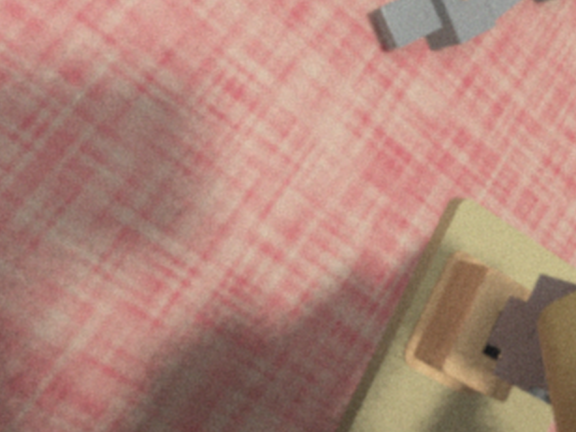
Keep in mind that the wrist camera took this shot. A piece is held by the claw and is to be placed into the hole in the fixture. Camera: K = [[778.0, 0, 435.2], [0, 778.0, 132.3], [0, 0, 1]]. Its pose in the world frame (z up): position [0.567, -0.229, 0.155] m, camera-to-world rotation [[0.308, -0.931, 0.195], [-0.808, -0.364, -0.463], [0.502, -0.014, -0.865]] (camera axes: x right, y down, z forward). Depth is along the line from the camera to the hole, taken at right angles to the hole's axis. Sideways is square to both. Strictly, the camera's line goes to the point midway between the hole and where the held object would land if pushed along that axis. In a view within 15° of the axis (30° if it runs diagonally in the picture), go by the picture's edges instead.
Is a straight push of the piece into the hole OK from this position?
Not yet. Tilt the piece's rear end 2.3 deg up in the image and 2.1 deg away from the camera, pivoting on its tip. Move the piece 3 mm down in the image and 12 mm away from the camera. Then slide it straight in.
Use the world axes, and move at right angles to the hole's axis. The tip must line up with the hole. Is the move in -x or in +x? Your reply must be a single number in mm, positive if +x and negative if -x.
-3
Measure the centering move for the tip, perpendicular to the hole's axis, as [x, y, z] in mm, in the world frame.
[-3.1, -11.8, 0.0]
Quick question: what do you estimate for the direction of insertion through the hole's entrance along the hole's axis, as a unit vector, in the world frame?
[0.00, 0.00, -1.00]
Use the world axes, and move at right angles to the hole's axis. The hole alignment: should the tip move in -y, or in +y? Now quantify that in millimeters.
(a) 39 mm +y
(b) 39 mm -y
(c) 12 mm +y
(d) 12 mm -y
d
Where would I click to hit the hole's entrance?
(498, 335)
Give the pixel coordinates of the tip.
(506, 323)
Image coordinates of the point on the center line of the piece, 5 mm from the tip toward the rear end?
(521, 329)
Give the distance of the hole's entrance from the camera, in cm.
16.9 cm
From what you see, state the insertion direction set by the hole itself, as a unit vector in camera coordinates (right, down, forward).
[-0.50, 0.01, 0.86]
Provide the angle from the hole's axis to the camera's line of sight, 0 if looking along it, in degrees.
37.0
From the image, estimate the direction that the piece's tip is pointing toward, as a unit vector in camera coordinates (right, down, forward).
[-0.46, -0.01, 0.89]
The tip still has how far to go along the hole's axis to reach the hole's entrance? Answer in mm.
17 mm
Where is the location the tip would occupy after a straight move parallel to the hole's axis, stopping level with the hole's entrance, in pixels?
(458, 307)
